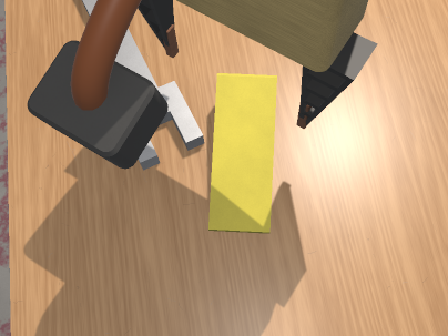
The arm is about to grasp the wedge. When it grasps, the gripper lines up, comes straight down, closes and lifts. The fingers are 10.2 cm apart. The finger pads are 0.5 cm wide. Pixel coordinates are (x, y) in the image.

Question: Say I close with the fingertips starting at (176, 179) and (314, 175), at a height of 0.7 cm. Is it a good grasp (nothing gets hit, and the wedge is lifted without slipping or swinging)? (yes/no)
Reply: yes
